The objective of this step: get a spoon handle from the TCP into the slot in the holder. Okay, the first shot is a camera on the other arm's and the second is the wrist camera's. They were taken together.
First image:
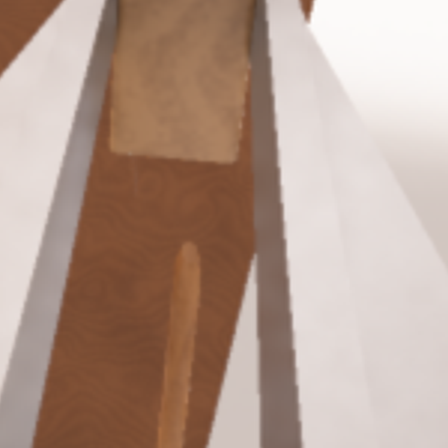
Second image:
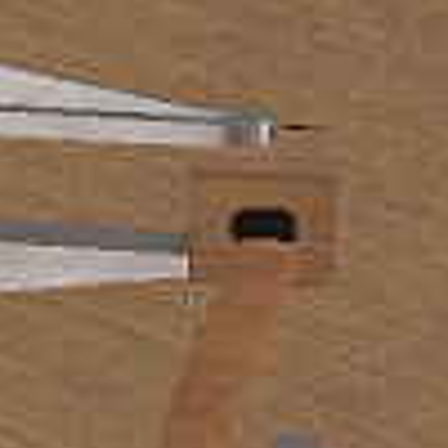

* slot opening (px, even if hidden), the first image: [177, 107]
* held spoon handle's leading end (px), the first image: [189, 252]
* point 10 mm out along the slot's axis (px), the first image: [172, 158]
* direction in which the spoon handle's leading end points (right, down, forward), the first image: [0.09, -0.91, -0.40]
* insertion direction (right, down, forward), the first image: [0.08, -0.85, -0.52]
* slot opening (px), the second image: [263, 228]
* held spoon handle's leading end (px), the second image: [272, 248]
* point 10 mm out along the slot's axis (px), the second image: [266, 243]
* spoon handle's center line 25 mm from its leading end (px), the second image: [251, 295]
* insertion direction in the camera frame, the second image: [0.03, -0.33, 0.95]
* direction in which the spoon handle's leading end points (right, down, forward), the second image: [0.17, -0.32, 0.93]
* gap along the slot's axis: 29.8 mm
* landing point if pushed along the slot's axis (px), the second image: [264, 202]
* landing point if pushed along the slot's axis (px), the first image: [204, 110]

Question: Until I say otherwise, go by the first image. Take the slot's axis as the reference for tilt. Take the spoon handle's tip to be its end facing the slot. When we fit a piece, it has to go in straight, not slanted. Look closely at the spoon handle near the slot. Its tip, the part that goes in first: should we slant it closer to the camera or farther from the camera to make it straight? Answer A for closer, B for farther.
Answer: A

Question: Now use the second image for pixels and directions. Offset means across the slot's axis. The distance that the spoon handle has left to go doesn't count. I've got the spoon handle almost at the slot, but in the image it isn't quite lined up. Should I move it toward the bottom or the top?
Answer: bottom

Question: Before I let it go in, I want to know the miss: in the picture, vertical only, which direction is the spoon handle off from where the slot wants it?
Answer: Up

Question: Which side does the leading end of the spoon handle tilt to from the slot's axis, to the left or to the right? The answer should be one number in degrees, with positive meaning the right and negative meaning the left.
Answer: 8

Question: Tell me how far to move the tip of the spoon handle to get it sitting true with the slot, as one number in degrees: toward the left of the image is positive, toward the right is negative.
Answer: 8°
